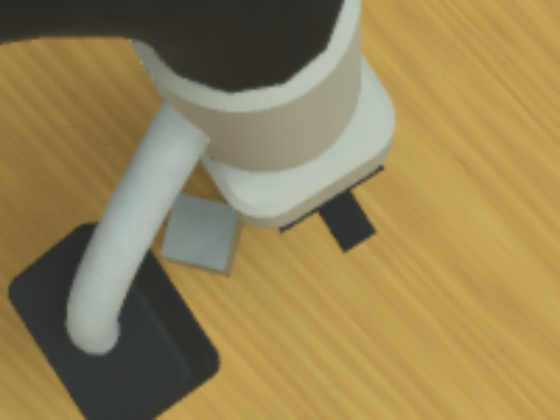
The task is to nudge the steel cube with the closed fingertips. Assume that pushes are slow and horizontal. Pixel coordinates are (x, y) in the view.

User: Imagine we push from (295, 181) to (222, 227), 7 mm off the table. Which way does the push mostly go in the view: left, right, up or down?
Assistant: left

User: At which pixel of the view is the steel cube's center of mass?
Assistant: (203, 235)

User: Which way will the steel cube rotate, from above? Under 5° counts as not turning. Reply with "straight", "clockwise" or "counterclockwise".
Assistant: straight
